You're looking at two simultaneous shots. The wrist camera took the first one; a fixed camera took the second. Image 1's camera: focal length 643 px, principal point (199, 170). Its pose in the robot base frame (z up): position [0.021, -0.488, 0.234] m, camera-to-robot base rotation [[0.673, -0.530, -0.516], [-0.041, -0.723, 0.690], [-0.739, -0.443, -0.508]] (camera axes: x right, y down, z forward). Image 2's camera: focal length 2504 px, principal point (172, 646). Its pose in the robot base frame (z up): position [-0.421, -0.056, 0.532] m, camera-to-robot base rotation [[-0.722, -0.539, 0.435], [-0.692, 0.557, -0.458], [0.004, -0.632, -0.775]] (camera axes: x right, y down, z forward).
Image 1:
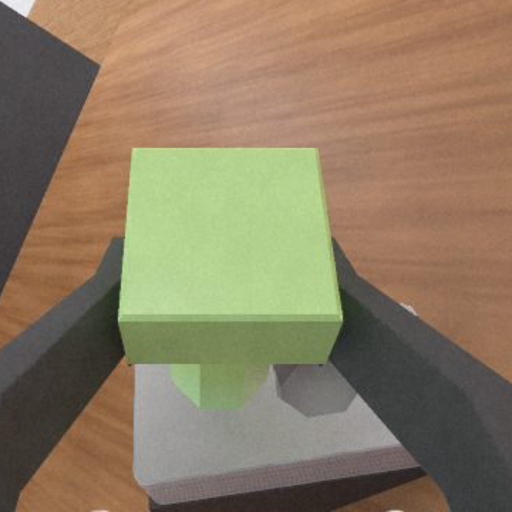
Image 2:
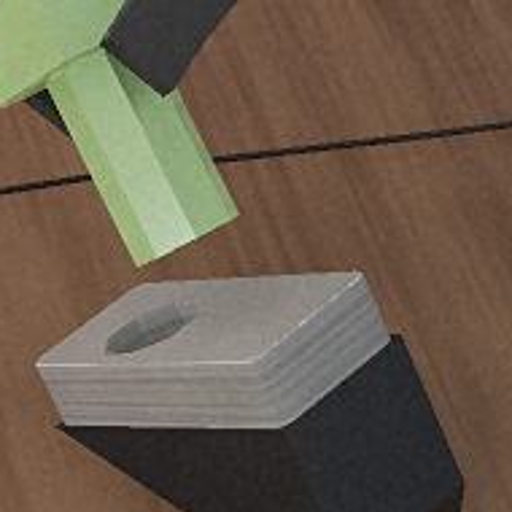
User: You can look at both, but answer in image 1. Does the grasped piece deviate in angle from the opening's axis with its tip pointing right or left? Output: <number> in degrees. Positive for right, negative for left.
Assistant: -12
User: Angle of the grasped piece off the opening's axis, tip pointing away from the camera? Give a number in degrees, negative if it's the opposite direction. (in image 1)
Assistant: 10
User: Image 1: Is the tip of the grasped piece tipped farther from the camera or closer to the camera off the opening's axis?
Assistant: Farther
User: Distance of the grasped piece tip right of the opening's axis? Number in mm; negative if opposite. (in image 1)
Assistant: -26.6
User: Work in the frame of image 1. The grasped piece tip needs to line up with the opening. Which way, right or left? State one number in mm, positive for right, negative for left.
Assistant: 26.6
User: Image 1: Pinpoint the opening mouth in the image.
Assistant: (317, 372)
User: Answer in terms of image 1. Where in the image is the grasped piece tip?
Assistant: (218, 361)
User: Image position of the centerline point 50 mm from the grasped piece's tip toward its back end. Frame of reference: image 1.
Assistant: (224, 277)
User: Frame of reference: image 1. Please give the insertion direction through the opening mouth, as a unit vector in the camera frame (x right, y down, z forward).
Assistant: [0.24, 0.68, 0.70]
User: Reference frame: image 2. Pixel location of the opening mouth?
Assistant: (152, 327)
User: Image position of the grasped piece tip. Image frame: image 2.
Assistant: (188, 241)
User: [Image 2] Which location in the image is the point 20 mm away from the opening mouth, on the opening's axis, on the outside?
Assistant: (120, 259)
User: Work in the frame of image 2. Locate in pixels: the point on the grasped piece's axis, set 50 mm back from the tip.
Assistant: (96, 57)
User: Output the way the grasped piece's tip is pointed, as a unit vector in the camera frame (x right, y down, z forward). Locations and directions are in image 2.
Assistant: [0.45, 0.88, 0.15]
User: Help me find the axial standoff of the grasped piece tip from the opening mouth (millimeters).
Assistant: 22.3 mm
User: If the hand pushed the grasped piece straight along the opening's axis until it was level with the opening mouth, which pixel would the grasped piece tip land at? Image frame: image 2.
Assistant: (224, 319)
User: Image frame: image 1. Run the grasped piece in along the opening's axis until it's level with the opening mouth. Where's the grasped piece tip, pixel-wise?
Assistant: (234, 394)
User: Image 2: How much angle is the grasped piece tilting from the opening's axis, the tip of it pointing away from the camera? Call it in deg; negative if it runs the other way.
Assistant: -15
